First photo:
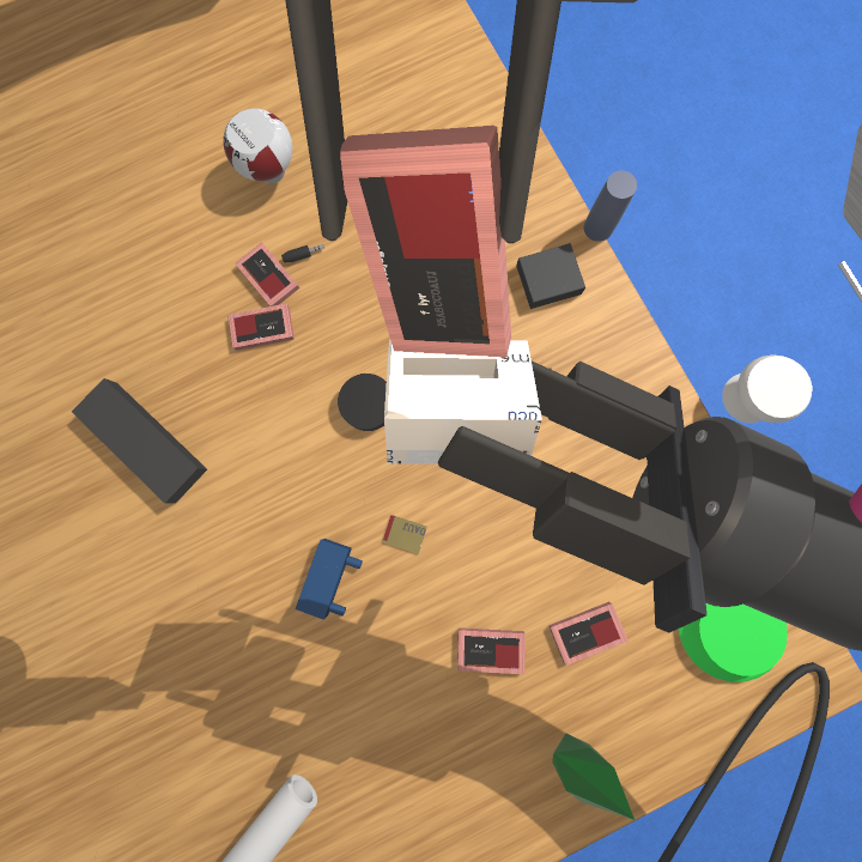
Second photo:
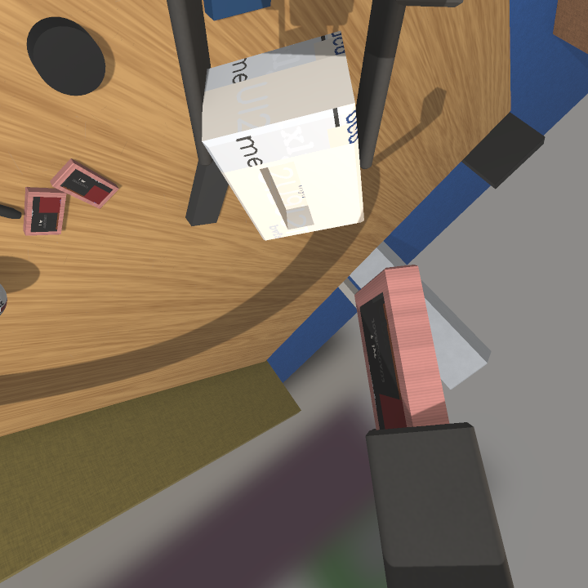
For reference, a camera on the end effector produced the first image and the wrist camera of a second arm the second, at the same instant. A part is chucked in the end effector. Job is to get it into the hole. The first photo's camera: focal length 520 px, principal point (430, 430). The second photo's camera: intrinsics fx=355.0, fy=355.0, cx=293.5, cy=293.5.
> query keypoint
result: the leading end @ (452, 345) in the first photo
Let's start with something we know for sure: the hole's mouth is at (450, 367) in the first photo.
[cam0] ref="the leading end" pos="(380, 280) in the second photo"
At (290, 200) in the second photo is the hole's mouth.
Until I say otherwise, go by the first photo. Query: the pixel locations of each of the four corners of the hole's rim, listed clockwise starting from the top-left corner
(403, 357), (496, 358), (498, 378), (402, 377)
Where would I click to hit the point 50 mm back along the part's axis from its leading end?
(416, 157)
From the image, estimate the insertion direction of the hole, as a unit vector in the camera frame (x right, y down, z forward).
[-0.02, 0.62, 0.78]
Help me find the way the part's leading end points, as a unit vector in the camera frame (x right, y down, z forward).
[0.17, 0.61, 0.77]
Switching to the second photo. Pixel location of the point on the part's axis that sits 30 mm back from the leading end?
(401, 393)
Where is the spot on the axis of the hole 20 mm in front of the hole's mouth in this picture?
(295, 257)
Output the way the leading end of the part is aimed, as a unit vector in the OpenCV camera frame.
[-0.13, -0.97, 0.18]
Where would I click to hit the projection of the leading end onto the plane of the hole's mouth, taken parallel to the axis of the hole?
(363, 188)
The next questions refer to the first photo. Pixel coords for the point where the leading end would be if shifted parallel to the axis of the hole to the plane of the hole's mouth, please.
(447, 418)
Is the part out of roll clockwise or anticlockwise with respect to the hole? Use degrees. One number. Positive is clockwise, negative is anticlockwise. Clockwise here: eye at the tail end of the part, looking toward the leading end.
15.0
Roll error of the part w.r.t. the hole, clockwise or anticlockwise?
Clockwise
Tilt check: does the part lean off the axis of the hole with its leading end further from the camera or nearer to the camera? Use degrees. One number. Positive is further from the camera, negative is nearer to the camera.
1.2
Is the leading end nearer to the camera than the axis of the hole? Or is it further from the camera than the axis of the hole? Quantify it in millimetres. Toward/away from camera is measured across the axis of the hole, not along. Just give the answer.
Nearer, 23 mm
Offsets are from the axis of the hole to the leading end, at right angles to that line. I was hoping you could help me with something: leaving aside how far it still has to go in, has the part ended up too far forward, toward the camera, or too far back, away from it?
forward
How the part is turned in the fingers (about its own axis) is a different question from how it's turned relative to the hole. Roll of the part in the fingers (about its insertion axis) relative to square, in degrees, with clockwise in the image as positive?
15.0°
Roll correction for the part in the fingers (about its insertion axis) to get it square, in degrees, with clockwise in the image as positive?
-15.0°
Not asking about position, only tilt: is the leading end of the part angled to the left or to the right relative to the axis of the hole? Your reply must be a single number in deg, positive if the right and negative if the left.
11.0
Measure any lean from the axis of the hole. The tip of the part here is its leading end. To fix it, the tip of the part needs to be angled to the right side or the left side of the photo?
It needs to be angled to the left side.
